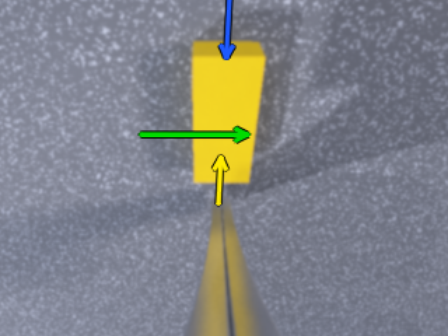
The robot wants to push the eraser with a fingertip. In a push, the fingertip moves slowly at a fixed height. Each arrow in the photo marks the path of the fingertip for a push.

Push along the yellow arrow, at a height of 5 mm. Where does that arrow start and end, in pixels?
From (218, 203) to (220, 157)

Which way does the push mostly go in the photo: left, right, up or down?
up

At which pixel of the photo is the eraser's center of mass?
(223, 118)

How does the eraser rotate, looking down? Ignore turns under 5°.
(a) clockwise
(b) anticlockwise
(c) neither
c
